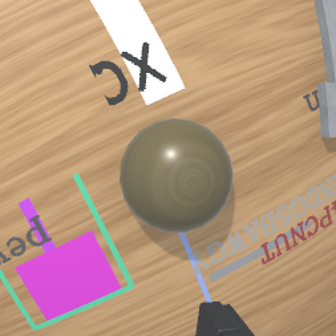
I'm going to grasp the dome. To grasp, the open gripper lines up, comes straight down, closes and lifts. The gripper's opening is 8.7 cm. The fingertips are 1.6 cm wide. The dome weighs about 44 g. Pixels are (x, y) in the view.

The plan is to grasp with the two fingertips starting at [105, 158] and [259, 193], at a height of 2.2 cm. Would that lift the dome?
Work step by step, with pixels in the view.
Way in: clear.
The fingers overlap it by 1.1 cm from their tips.
They meet a corner or a slope.
That's too steep for friction to hold.
Answer: No.
